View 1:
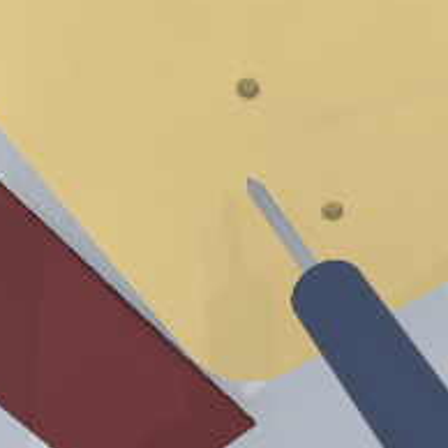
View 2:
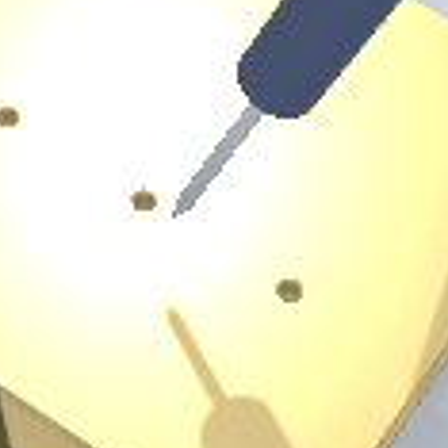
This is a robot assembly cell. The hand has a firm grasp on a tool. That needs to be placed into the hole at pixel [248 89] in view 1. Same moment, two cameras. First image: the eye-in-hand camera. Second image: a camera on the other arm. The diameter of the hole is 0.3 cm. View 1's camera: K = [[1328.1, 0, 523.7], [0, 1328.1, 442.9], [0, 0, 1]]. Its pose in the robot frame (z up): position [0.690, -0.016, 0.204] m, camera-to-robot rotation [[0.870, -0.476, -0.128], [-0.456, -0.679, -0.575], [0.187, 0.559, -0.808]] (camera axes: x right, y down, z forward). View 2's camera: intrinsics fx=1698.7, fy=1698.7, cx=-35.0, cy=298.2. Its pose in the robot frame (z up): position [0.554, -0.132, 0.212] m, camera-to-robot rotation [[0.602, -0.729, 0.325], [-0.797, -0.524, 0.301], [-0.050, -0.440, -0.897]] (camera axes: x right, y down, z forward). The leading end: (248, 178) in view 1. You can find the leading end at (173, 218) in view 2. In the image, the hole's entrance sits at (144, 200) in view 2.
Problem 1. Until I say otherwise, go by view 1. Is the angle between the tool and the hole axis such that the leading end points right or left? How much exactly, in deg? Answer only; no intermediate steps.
17.2° left

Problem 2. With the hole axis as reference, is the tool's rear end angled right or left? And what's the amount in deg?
17.2° right

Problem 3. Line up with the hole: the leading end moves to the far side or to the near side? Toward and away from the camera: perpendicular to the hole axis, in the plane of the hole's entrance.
Near side

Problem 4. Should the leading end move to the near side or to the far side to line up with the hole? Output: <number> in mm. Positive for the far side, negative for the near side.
-9.2

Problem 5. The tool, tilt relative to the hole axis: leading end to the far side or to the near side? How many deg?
5.8° to the near side

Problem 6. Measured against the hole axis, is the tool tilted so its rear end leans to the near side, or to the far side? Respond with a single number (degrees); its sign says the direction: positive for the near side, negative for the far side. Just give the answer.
-5.8
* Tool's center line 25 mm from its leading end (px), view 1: (309, 266)
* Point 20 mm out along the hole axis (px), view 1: (250, 140)
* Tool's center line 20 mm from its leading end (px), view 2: (235, 136)
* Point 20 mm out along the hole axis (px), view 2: (151, 122)
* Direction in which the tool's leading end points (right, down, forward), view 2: [-0.26, 0.44, 0.86]
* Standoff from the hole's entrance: 11.0 mm
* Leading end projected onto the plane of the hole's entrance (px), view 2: (168, 257)
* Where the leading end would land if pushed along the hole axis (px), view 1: (246, 149)

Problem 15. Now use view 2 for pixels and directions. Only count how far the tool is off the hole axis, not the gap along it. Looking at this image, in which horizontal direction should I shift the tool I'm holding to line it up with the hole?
To the left.
